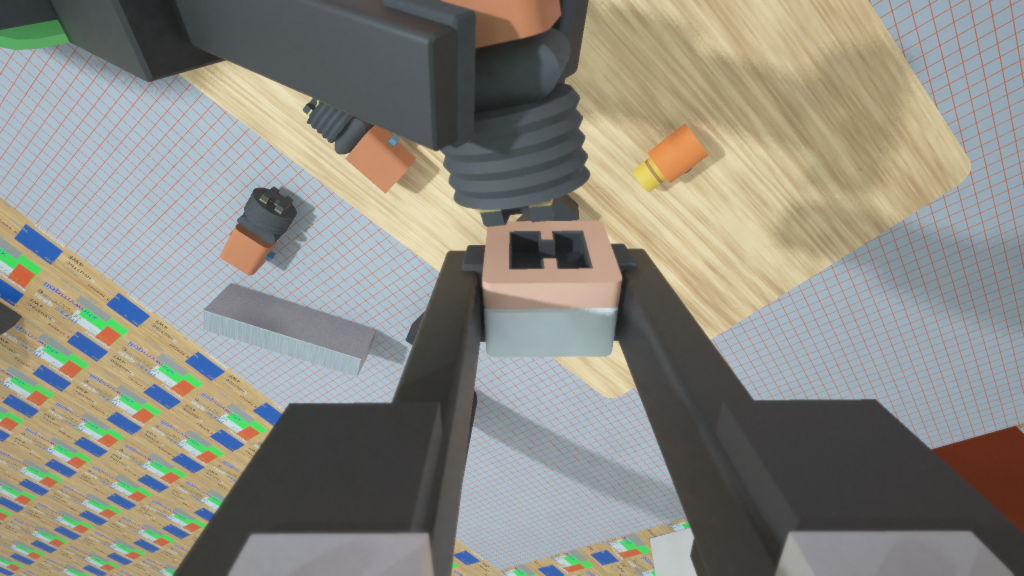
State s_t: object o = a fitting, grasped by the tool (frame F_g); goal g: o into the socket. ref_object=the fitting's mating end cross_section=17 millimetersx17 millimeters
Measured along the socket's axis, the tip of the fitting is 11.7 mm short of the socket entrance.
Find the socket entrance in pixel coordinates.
[548, 248]
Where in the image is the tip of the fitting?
[525, 207]
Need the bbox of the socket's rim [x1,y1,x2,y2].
[511, 231, 589, 268]
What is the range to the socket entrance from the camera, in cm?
12.7 cm
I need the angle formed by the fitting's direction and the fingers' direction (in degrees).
71°
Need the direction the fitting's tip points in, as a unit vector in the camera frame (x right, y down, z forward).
[0.22, 0.80, 0.57]
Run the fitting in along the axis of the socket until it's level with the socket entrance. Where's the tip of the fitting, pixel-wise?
[525, 249]
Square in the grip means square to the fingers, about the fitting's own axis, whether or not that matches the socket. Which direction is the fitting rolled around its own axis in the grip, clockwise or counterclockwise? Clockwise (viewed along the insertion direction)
counterclockwise
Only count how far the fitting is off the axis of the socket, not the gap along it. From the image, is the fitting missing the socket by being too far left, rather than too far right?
Yes
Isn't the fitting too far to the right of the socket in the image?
No
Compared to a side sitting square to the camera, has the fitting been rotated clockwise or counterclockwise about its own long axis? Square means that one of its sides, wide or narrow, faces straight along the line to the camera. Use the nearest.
clockwise
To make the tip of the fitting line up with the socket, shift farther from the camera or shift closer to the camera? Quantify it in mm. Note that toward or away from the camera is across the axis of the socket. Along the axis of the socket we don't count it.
farther, 0.5 mm
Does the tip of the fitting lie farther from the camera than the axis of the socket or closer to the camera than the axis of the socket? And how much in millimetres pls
closer, 0.5 mm
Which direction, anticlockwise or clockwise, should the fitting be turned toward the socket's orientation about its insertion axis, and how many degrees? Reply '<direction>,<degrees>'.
anticlockwise,12
